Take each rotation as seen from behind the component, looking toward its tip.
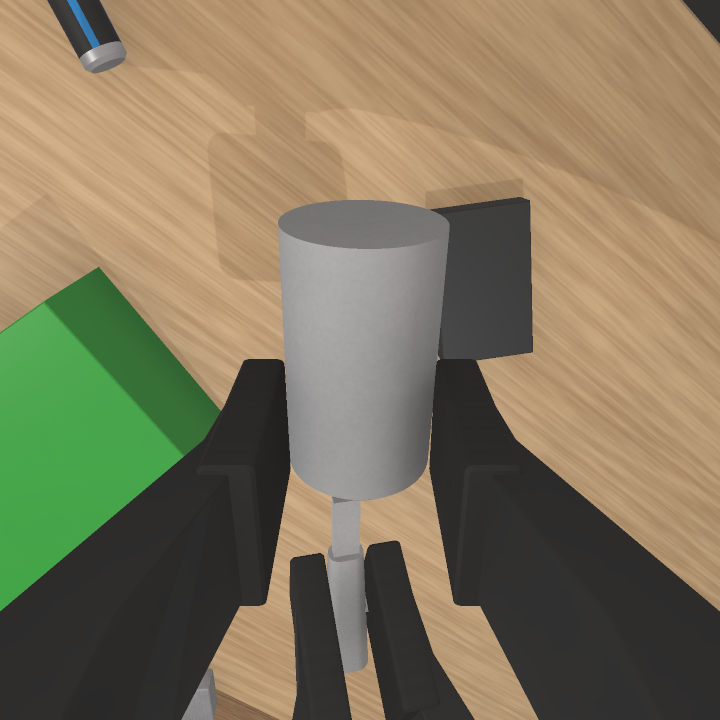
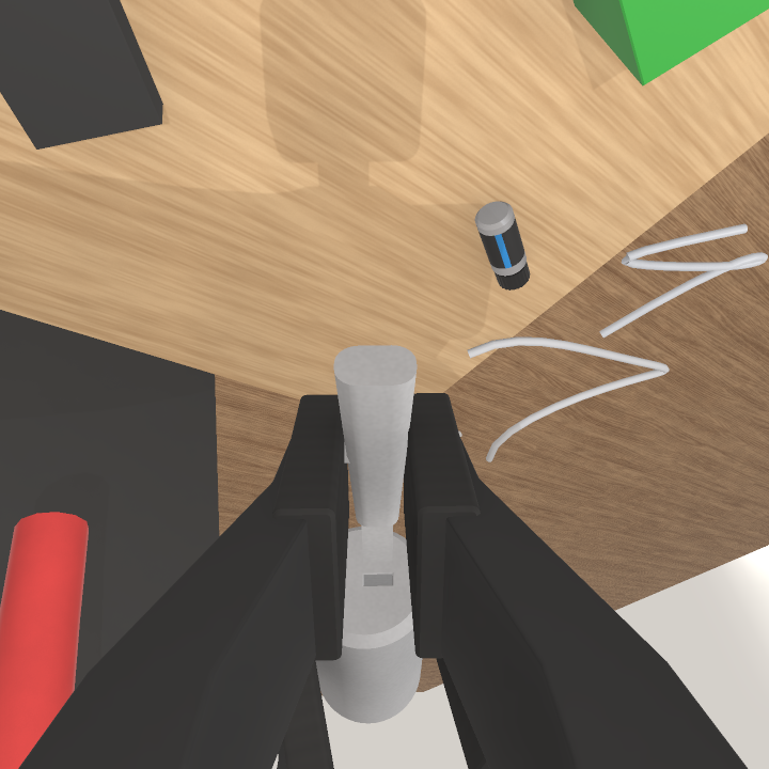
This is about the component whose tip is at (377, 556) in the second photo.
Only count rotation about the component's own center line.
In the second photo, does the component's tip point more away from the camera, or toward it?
Away
